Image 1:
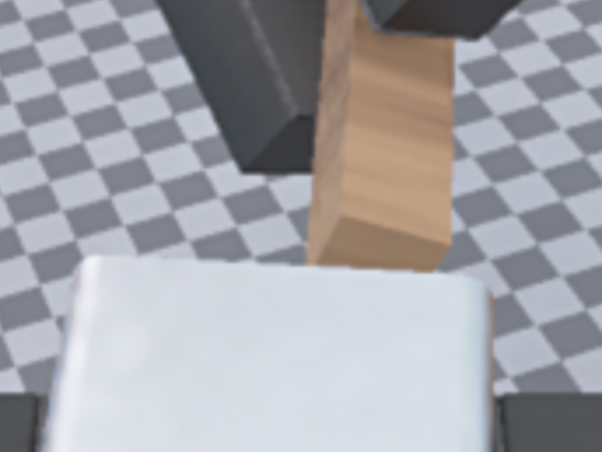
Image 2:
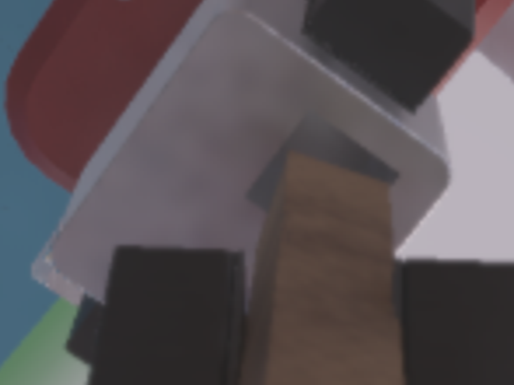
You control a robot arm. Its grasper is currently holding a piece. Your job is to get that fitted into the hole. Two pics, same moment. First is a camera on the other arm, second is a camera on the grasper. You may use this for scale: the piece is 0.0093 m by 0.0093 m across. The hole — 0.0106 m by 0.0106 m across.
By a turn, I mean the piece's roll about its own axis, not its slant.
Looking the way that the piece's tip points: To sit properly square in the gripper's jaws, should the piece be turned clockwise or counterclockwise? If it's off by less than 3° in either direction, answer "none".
counterclockwise
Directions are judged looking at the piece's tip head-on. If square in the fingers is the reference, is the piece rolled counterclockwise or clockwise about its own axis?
counterclockwise
